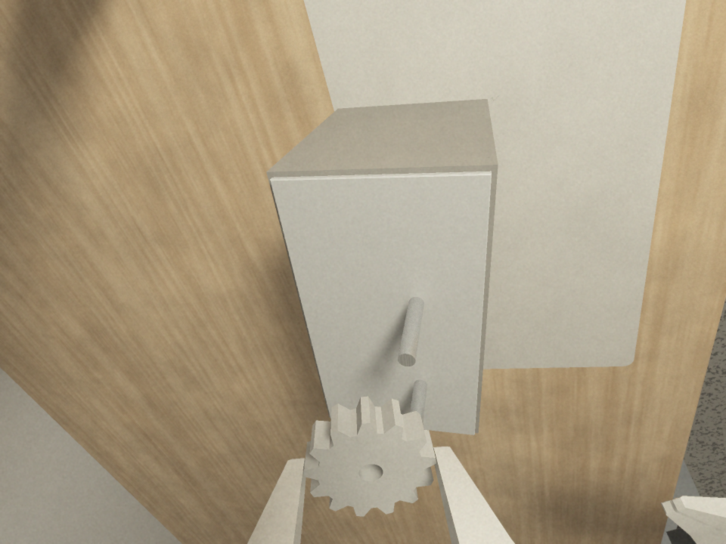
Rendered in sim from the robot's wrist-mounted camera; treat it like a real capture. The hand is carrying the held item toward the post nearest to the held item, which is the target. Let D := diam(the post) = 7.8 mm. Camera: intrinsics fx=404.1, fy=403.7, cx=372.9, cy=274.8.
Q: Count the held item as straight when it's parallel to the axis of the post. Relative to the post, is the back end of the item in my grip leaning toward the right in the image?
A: Yes

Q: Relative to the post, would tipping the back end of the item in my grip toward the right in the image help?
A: No

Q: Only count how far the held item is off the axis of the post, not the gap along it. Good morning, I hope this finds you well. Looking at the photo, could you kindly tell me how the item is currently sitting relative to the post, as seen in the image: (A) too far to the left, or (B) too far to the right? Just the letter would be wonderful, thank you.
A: A

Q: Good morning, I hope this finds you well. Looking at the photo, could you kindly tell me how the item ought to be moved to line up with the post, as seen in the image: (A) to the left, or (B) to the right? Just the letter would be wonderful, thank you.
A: B

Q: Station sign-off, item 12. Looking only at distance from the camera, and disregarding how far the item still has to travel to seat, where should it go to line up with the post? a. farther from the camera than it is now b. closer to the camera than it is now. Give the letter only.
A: b

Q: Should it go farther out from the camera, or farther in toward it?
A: Farther in toward the camera, 2.5 mm.

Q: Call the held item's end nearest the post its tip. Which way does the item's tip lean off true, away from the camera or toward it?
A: Away

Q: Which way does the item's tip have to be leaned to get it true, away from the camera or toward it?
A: Toward
